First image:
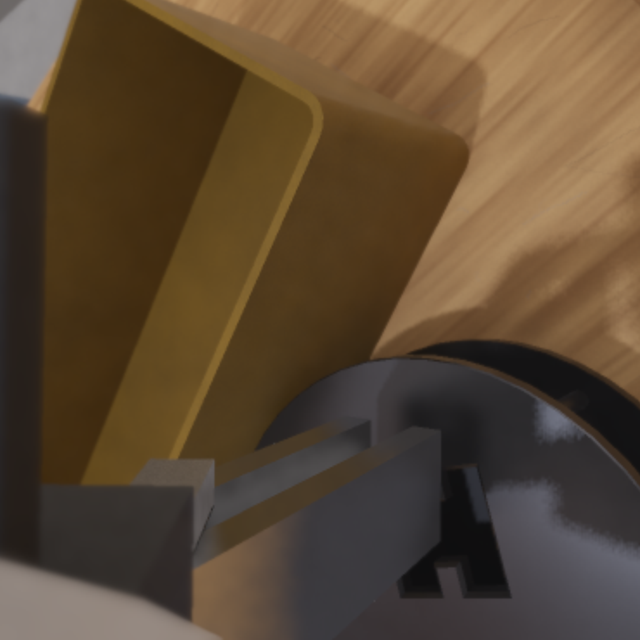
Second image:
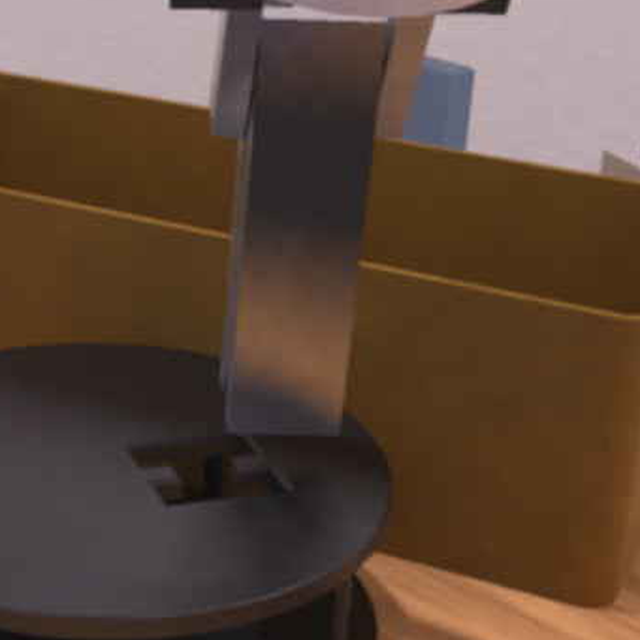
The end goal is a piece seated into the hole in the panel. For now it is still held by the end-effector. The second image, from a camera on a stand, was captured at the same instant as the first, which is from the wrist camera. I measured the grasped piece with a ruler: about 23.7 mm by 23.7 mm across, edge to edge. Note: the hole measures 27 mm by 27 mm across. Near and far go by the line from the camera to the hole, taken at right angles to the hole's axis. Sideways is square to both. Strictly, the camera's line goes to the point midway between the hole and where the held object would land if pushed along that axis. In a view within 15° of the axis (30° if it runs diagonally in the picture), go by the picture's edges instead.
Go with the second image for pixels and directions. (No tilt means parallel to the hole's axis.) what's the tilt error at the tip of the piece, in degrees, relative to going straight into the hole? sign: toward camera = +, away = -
-4°
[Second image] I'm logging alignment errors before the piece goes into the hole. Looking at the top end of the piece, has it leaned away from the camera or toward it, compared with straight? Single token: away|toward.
toward
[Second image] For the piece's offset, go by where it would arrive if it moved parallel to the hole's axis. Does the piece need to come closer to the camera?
Yes.
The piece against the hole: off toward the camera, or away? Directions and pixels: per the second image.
away
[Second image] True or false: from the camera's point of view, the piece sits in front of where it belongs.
False
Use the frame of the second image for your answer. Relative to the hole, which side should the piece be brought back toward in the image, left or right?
Left
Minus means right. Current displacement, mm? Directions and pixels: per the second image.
-15 mm
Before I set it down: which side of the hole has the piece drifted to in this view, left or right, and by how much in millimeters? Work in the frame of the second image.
Right, 15 millimeters
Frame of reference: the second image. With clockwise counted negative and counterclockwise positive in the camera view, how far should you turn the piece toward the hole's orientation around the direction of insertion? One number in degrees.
+16°
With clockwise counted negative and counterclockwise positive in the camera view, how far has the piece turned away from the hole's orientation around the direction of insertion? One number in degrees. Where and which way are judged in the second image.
-16°
